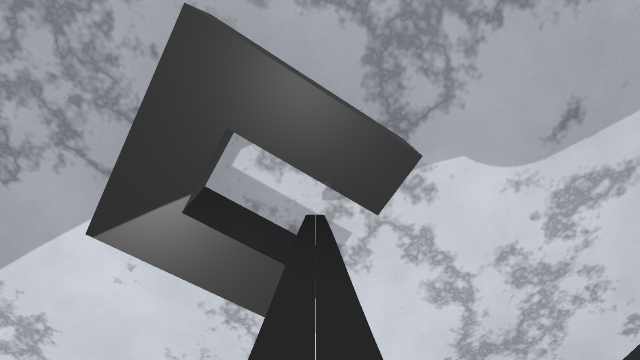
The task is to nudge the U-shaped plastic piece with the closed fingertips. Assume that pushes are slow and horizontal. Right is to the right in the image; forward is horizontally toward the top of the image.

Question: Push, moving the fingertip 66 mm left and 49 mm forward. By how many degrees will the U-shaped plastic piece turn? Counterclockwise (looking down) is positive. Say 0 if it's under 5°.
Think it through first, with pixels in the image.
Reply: The push goes from [315, 218] to [146, 108].
In the image, it goes mostly left.
The center of mass is at [242, 176].
The push's line passes through the center of mass.
Pushing left, through the center of mass, slides it with almost no turn.
Answer: 0
